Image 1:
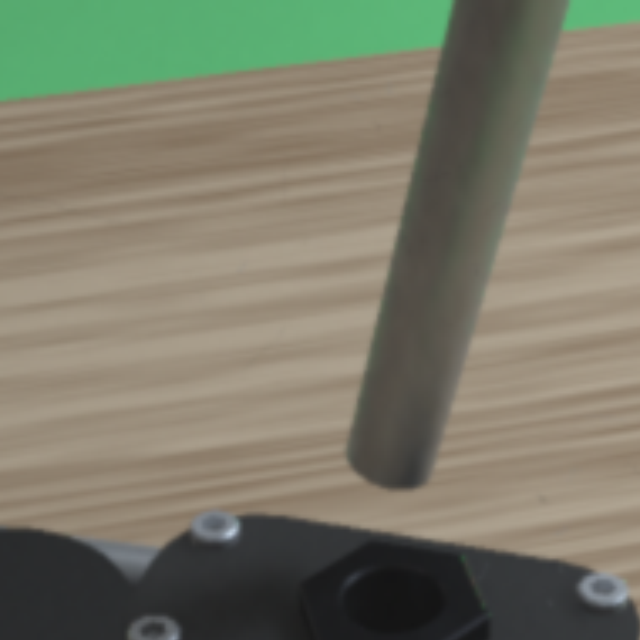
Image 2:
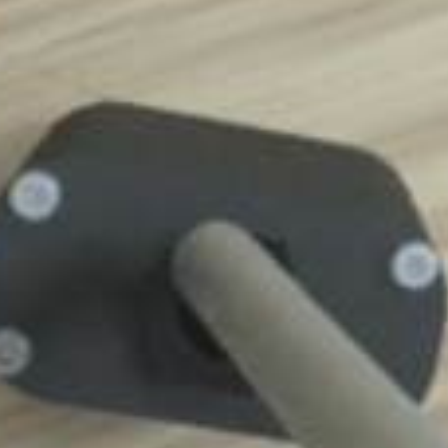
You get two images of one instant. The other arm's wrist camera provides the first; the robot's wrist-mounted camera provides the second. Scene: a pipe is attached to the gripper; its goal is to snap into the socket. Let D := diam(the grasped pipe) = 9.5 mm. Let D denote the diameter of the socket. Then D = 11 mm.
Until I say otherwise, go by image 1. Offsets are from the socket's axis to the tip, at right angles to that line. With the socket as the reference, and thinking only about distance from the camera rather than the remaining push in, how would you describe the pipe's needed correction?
Closer to the camera
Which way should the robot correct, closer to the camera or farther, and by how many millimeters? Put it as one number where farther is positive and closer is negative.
-9.0 mm
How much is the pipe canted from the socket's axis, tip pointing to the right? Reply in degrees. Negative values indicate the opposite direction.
-15
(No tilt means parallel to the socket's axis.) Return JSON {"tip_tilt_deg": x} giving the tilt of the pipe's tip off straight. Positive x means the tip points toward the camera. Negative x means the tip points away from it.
{"tip_tilt_deg": -5}
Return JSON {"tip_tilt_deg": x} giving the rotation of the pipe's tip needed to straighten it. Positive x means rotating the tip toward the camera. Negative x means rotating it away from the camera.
{"tip_tilt_deg": 5}
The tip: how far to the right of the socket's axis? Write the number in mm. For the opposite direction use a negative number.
0.5
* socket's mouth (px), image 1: [392, 597]
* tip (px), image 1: [389, 459]
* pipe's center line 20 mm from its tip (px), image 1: [433, 296]
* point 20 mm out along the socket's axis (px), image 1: [383, 435]
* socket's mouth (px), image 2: [223, 316]
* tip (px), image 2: [214, 264]
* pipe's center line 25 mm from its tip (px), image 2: [276, 334]
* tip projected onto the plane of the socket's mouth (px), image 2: [217, 241]
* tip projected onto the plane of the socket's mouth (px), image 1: [394, 545]
